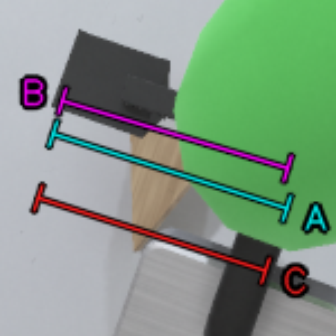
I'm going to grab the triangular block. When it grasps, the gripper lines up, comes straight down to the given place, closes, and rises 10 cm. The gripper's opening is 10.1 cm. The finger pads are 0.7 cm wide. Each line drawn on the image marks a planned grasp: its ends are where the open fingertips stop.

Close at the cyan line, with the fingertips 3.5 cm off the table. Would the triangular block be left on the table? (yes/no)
yes
